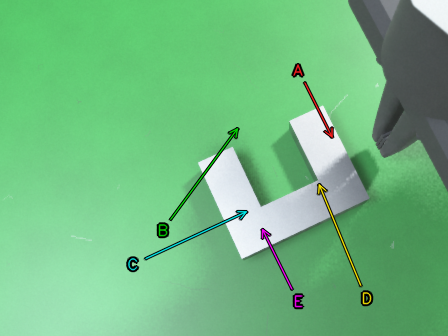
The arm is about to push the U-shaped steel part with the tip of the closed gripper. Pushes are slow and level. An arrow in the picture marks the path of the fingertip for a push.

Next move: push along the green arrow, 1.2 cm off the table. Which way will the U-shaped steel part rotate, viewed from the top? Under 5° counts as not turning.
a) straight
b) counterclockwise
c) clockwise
c
